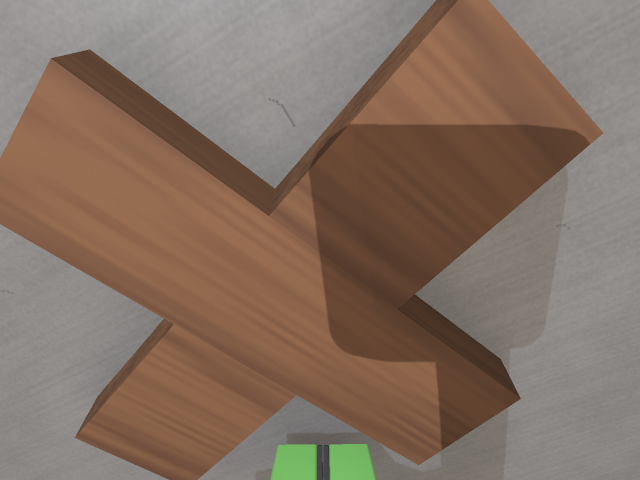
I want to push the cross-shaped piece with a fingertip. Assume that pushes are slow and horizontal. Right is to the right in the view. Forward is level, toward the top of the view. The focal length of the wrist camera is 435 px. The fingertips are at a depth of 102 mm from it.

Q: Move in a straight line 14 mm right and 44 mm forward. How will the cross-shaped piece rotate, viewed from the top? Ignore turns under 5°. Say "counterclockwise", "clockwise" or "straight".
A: counterclockwise
